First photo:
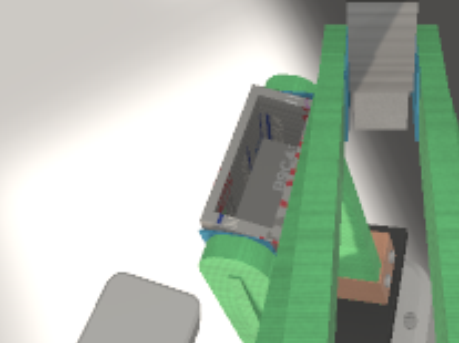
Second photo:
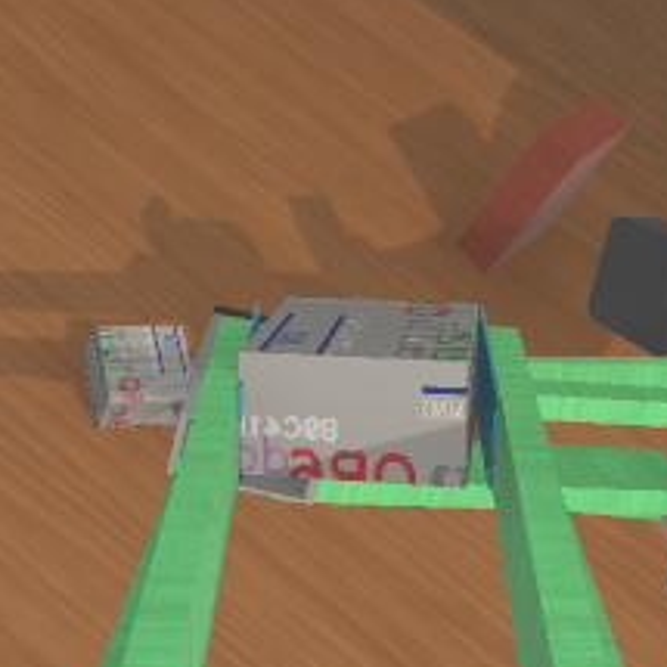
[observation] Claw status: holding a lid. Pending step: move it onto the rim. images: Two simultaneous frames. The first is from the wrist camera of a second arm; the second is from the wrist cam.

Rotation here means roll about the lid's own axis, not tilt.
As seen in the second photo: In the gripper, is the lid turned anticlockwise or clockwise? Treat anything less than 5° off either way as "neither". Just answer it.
neither

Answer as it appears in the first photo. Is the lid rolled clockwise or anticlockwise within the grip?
clockwise
